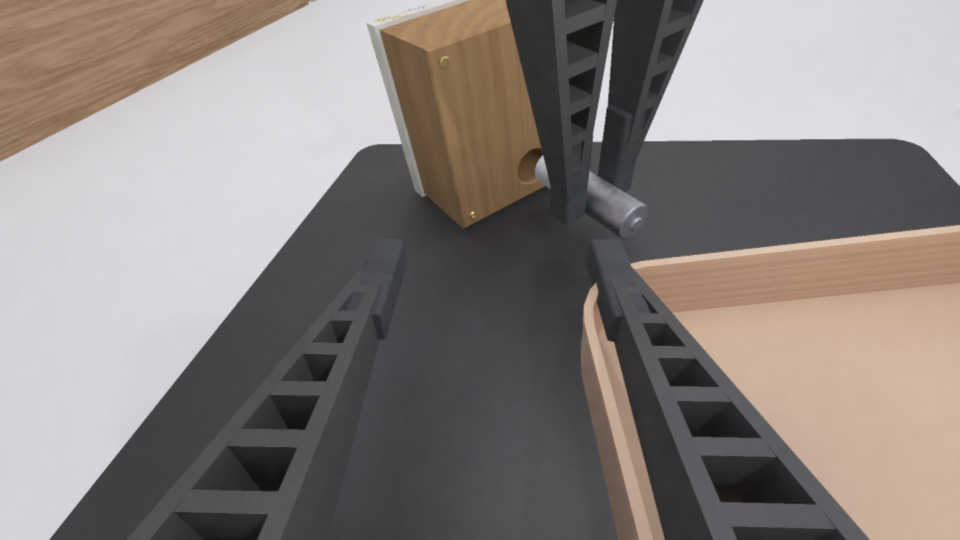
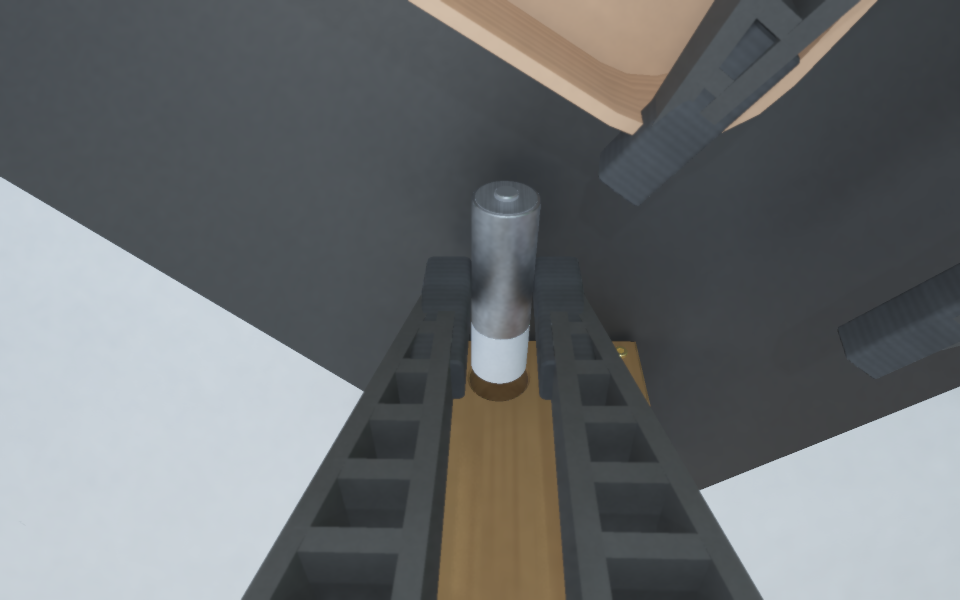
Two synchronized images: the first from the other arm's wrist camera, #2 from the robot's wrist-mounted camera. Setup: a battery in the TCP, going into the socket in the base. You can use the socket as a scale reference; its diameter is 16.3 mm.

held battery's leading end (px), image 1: (547, 166)
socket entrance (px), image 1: (532, 166)
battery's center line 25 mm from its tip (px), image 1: (586, 191)
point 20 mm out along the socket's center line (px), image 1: (561, 184)
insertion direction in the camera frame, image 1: [-0.55, -0.54, 0.64]
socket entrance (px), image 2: (498, 376)
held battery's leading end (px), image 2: (498, 363)
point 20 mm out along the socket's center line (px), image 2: (498, 325)
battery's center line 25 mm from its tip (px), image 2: (502, 290)
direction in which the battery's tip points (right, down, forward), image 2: [-0.01, 0.75, 0.66]
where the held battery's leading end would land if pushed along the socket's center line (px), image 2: (498, 389)
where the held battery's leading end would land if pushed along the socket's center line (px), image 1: (532, 157)
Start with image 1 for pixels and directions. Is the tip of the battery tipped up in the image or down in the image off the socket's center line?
up
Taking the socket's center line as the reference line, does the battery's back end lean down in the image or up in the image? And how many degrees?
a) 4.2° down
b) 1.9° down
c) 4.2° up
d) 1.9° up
b
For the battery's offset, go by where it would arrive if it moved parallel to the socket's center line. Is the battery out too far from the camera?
No
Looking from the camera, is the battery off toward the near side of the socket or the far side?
Near side
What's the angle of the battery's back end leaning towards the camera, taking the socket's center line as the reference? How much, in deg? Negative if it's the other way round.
0.7
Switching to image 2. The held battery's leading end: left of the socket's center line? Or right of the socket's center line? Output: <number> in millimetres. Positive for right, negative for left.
0
